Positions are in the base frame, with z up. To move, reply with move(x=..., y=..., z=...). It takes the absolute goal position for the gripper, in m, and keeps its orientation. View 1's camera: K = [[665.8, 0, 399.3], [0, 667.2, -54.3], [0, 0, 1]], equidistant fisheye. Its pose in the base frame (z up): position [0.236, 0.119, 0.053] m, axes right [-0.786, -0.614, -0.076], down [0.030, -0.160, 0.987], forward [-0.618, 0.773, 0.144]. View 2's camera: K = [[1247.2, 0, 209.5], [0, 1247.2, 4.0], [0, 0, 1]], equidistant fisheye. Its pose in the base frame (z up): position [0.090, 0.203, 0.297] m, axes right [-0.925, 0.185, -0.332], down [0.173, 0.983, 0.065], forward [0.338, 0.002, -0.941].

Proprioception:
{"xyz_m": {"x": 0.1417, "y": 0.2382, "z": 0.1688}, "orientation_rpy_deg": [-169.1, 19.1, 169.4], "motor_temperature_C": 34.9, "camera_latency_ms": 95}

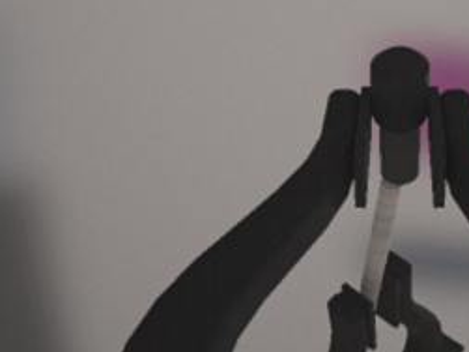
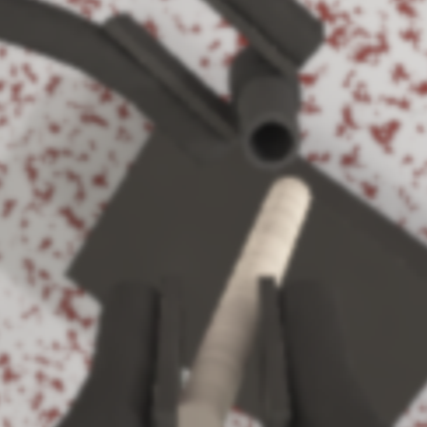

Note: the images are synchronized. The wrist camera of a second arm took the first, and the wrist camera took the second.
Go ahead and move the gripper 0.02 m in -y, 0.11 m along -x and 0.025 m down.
move(x=0.0317, y=0.2182, z=0.1438)
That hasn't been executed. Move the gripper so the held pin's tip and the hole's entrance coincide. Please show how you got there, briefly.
Now at {"x": 0.1417, "y": 0.2382, "z": 0.1688}
Move by {"x": 0.0036, "y": -0.0070, "z": -0.0074}
x: 0.1417 + 0.0036 = 0.1453
y: 0.2382 - 0.0070 = 0.2312
z: 0.1688 - 0.0074 = 0.1614
Answer: move(x=0.1453, y=0.2312, z=0.1614)
